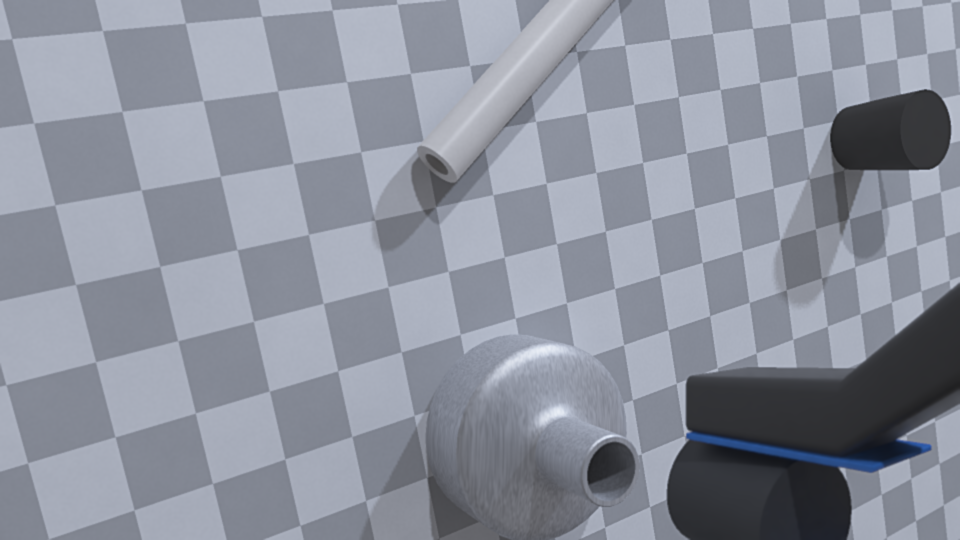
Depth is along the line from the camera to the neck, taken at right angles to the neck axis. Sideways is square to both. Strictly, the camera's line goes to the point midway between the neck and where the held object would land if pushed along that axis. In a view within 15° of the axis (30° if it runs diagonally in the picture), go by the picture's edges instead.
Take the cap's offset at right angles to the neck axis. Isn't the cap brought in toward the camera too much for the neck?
No
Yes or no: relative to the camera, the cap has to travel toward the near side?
Yes
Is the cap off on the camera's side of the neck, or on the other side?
the other side
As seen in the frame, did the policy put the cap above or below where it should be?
Above
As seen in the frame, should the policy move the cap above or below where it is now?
Below
